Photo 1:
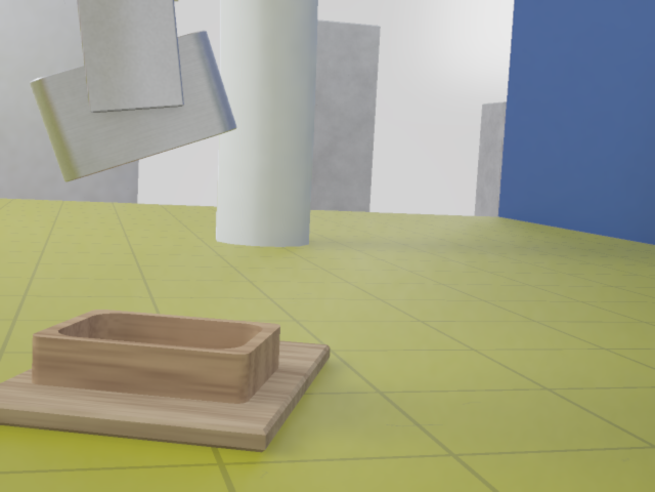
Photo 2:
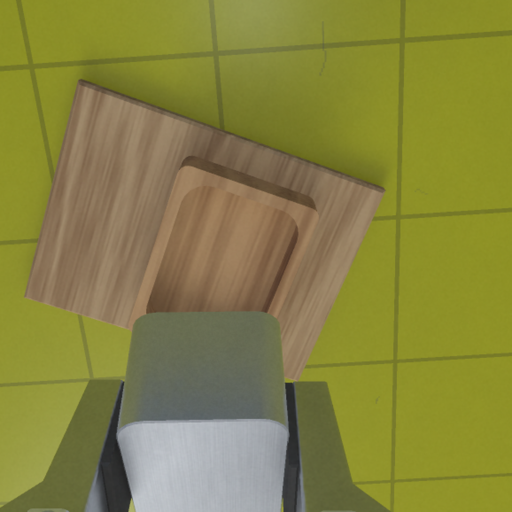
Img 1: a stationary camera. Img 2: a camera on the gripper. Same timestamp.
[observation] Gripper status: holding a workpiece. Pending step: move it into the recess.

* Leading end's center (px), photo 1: (152, 153)
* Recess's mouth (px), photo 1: (164, 329)
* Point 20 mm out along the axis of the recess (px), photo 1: (166, 257)
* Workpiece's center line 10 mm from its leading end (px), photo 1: (140, 117)
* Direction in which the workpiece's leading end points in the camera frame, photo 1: [0.29, 0.94, 0.19]
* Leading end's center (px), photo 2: (209, 377)
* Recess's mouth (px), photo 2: (220, 274)
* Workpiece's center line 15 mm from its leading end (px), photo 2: (208, 434)
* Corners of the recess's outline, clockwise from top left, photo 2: (189, 178), (306, 218), (248, 358), (140, 325)
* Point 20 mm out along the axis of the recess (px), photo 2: (217, 304)
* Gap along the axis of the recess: 48.2 mm
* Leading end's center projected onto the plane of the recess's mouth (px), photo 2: (219, 288)
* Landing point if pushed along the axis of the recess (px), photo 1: (146, 329)

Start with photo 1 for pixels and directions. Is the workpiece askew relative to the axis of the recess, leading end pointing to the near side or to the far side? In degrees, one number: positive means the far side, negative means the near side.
2

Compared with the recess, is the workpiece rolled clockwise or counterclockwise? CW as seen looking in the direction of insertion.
Counterclockwise

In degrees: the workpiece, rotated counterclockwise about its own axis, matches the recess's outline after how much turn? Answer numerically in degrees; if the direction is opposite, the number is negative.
-19

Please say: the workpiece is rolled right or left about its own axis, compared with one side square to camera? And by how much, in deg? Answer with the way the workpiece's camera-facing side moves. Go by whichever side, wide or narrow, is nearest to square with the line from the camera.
1° left

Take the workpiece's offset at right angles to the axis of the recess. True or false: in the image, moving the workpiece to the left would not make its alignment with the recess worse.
False

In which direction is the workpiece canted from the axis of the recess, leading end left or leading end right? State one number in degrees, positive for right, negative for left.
20

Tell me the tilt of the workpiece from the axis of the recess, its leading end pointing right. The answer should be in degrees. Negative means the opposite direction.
20
